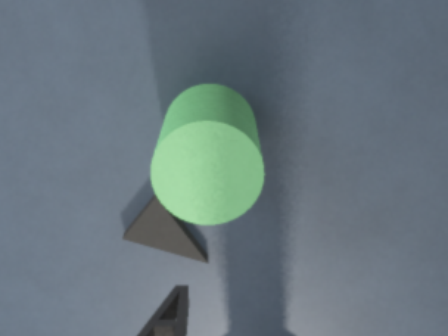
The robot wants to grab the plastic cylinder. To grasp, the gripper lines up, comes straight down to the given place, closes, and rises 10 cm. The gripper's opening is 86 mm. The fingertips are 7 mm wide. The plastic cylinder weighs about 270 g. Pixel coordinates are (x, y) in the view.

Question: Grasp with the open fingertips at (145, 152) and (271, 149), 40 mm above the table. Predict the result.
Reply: It's held firmly, and lifts cleanly.
